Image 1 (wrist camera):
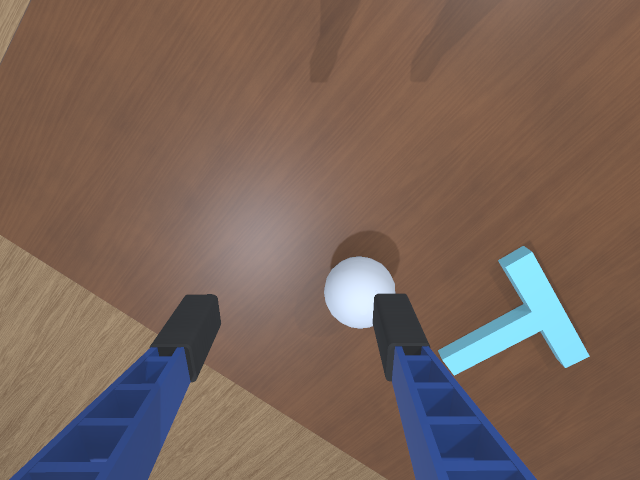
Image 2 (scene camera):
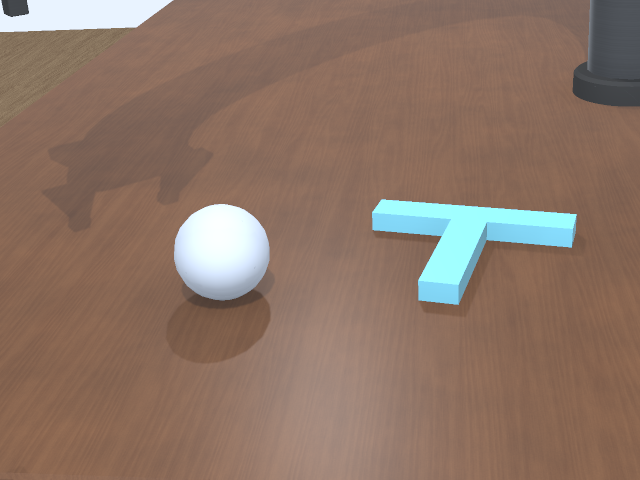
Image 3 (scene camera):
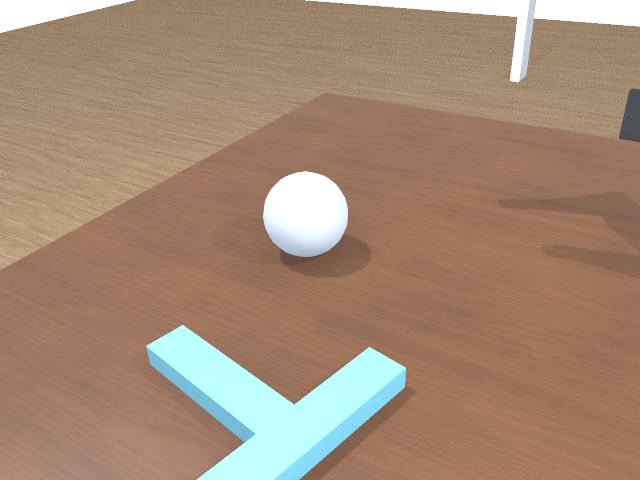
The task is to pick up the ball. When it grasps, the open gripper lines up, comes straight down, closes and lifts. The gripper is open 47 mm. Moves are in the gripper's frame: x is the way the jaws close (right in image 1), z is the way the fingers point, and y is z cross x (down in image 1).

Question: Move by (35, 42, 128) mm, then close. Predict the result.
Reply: It slips out as the fingers close.
